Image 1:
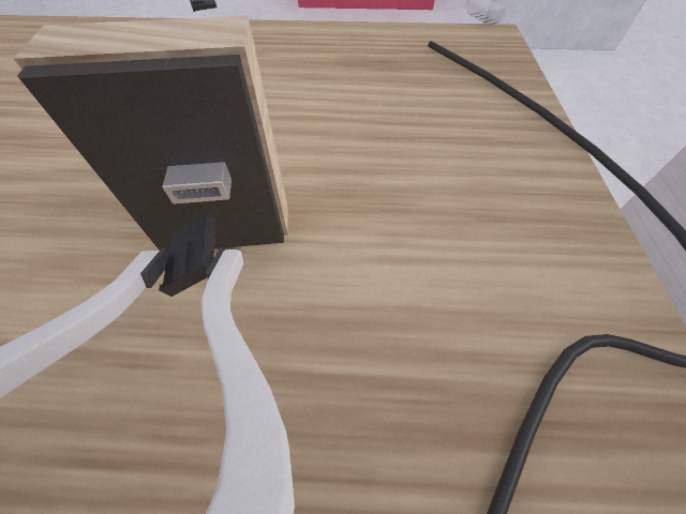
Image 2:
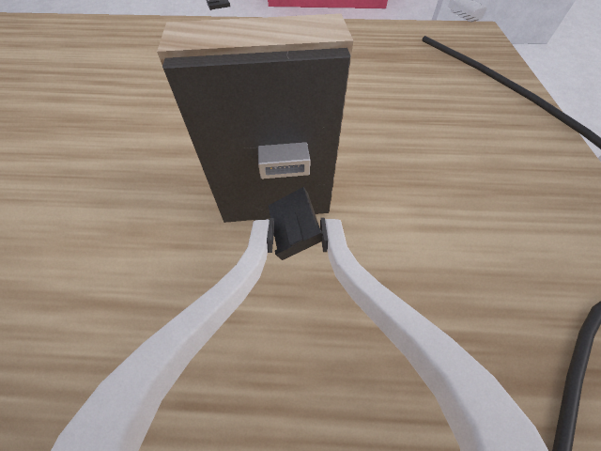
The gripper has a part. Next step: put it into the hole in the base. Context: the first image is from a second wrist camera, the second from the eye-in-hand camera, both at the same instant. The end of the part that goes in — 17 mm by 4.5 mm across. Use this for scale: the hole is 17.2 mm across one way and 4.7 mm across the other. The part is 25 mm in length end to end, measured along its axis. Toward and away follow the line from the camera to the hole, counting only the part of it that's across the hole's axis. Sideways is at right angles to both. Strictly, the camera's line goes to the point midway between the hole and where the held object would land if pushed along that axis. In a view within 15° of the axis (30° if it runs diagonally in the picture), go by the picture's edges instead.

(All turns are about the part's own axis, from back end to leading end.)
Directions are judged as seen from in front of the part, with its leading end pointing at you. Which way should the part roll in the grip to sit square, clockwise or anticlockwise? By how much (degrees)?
anticlockwise, 26.7°
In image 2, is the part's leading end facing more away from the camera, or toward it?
away
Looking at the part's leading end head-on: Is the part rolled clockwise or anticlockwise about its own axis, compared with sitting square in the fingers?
clockwise
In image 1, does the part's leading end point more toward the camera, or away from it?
away
